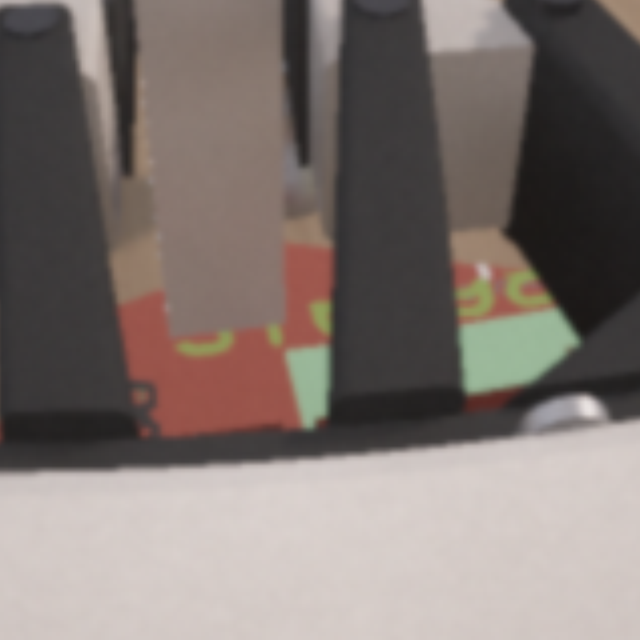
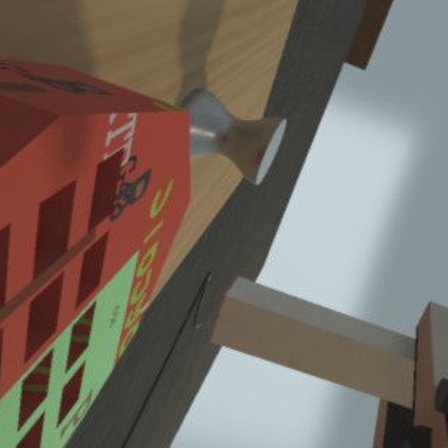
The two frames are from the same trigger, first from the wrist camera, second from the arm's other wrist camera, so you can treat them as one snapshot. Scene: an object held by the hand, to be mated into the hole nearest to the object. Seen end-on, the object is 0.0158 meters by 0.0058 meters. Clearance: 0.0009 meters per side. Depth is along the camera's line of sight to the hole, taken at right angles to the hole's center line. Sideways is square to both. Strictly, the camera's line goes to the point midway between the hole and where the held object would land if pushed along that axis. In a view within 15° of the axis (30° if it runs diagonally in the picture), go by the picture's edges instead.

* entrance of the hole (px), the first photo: [229, 447]
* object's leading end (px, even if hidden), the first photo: [224, 317]
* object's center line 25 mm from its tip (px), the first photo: [216, 184]
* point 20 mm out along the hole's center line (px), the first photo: [223, 359]
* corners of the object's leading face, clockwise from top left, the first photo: [169, 310], [275, 298], [281, 323], [172, 337]
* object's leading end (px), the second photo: [222, 308]
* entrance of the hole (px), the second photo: [92, 270]
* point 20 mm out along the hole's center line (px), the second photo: [185, 295]
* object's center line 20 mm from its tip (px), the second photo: [303, 336]
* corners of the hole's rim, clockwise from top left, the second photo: [83, 252], [109, 229], [99, 284], [74, 311]
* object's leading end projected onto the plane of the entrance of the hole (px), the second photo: [90, 273]
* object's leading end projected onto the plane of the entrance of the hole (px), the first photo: [234, 448]

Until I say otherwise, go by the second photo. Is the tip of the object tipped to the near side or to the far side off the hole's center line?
far side

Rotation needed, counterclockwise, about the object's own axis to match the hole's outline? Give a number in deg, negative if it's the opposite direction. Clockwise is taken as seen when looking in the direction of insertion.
0

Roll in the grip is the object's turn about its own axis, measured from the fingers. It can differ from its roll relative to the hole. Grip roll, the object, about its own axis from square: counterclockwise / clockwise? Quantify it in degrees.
5 degrees counterclockwise

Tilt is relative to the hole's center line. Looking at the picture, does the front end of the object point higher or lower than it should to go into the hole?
higher
